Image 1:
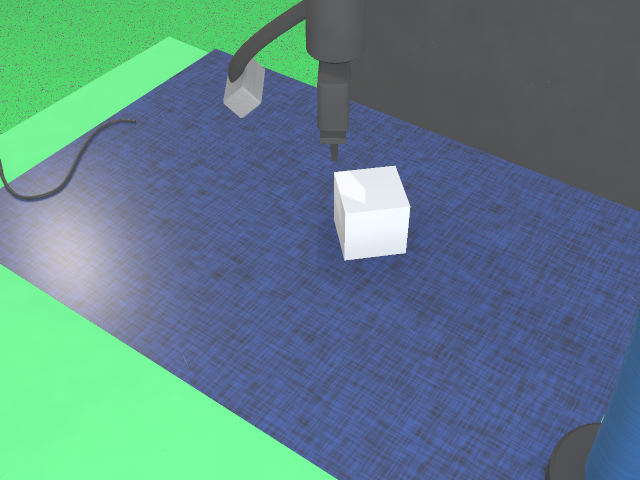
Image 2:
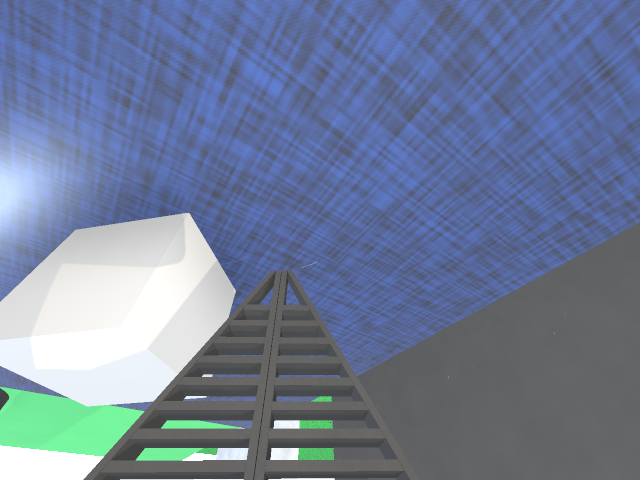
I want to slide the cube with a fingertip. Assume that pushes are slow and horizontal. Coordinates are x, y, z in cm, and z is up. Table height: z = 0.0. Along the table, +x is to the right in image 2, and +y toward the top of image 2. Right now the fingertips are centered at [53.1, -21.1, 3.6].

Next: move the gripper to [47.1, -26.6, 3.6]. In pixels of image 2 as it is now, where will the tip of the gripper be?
[165, 354]

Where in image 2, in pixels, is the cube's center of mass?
[137, 309]

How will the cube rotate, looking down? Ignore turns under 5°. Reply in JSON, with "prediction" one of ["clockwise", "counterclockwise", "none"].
{"prediction": "clockwise"}

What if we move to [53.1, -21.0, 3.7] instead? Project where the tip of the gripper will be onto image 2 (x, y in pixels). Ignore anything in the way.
[281, 275]

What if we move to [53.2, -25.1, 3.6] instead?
[291, 336]

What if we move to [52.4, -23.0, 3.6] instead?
[266, 309]

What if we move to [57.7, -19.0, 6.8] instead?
[483, 327]

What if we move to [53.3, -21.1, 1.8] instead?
[291, 240]

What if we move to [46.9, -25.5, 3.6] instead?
[152, 342]

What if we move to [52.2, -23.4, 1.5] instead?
[270, 274]
